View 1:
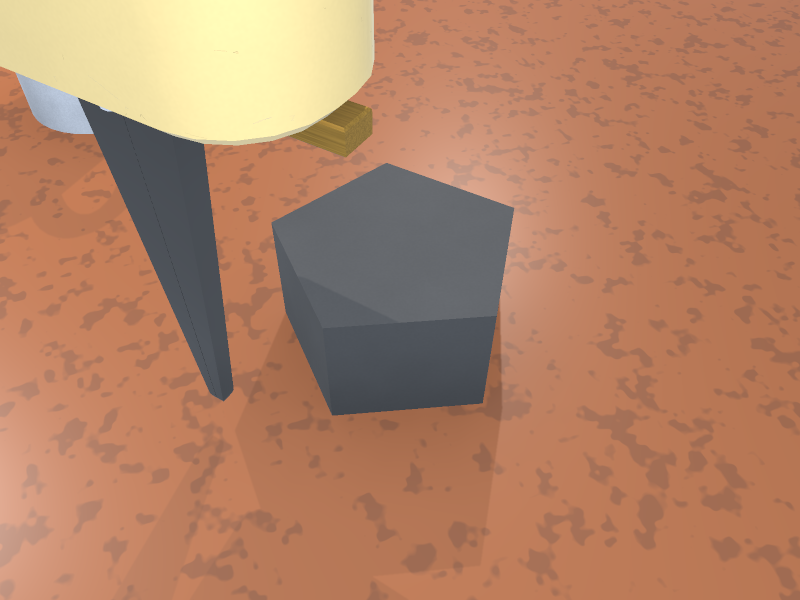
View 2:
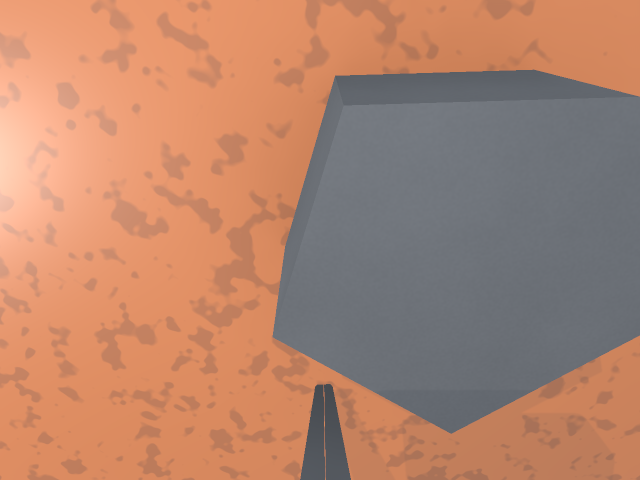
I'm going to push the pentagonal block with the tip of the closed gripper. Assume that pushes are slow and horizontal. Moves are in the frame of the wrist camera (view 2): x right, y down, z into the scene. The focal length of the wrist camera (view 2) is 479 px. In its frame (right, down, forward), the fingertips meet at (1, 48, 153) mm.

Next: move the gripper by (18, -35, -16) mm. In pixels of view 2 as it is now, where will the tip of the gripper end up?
(386, 284)

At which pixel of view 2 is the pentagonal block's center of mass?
(444, 233)

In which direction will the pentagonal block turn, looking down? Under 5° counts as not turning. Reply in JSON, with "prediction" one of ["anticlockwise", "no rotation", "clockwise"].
{"prediction": "no rotation"}
